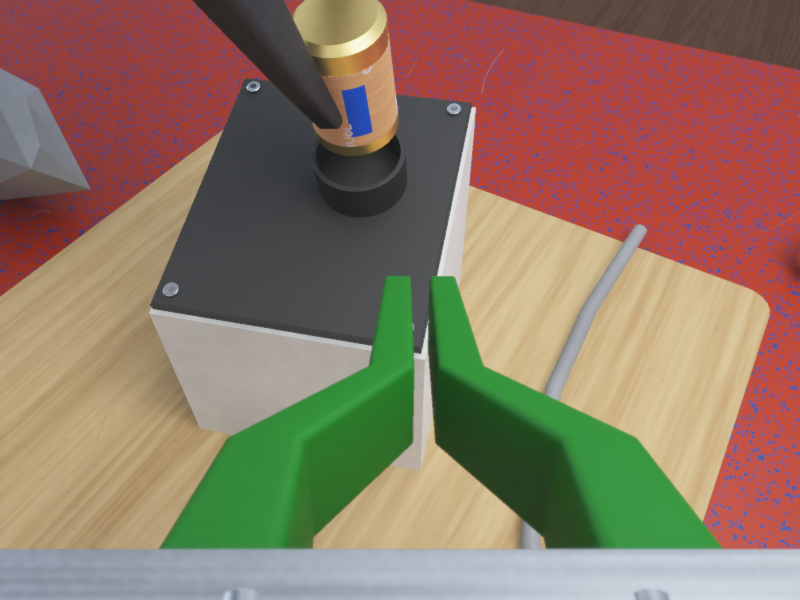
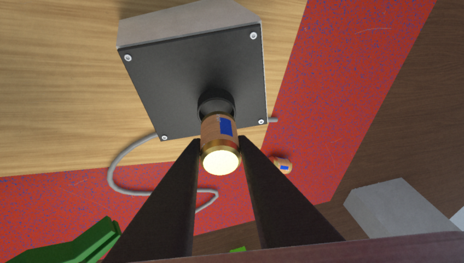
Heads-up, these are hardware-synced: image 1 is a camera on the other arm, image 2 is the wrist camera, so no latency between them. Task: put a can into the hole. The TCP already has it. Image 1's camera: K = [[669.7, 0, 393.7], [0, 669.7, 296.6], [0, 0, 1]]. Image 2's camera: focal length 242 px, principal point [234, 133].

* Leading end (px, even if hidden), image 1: [357, 127]
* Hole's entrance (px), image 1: [358, 152]
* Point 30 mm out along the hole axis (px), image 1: [346, 79]
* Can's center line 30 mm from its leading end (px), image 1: [341, 46]
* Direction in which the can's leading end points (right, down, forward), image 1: [0.09, 0.48, 0.87]
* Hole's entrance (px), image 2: [216, 114]
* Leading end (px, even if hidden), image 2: [218, 123]
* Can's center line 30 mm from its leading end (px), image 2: [220, 152]
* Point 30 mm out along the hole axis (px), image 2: [218, 141]
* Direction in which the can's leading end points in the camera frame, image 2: [-0.09, -0.63, 0.77]
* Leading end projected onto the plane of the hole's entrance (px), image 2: [217, 115]
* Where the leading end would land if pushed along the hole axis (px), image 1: [361, 151]
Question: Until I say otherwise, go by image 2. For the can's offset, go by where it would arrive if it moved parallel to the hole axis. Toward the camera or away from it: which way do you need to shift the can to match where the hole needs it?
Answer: Toward
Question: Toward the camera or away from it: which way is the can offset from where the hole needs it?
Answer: Away
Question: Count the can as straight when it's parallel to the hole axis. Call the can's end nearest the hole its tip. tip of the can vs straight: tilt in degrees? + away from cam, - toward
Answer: +2°
